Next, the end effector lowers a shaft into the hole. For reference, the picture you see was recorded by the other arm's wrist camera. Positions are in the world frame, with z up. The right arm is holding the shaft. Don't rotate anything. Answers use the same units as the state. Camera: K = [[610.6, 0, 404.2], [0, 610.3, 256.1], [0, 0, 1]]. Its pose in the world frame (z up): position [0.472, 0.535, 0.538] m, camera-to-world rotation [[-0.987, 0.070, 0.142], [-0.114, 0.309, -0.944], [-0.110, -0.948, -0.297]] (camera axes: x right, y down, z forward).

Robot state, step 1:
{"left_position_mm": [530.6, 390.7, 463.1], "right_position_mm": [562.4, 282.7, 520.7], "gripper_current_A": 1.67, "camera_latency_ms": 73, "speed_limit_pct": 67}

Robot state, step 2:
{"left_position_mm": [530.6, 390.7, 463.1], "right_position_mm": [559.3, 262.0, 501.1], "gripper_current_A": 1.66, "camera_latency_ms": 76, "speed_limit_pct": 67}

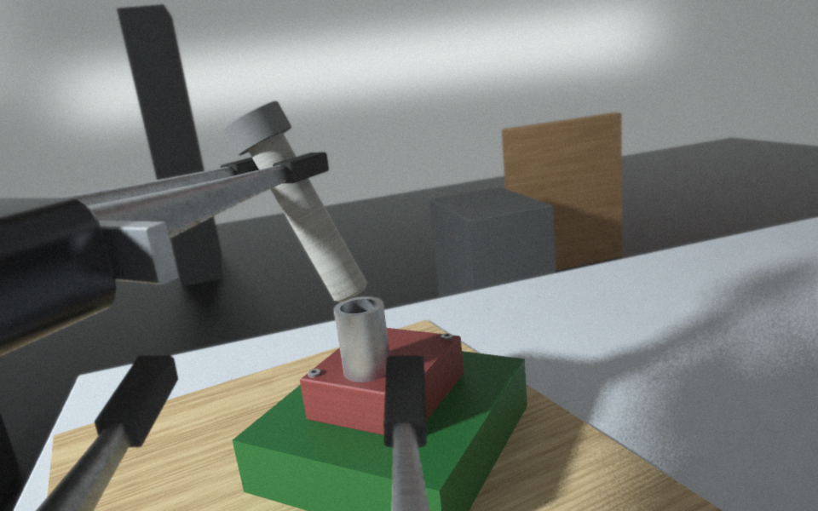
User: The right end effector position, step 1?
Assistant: [562.4, 282.7, 520.7]
